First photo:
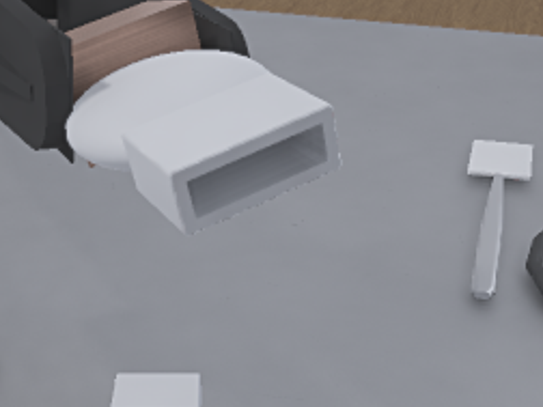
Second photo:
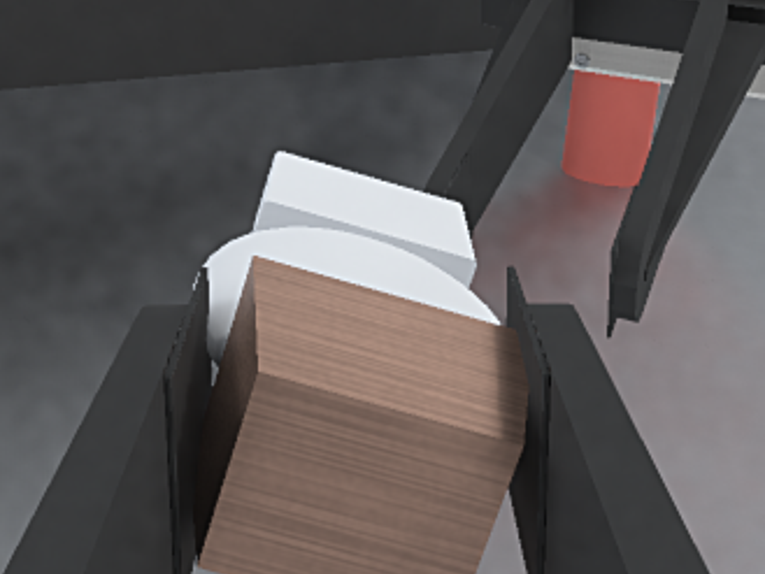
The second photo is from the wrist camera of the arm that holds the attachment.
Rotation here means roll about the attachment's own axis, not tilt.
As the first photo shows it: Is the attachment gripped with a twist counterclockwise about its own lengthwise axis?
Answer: yes

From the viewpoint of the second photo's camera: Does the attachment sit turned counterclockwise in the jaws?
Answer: no

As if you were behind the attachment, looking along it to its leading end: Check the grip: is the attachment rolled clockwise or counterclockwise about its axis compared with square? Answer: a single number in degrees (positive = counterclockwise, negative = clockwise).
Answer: -17
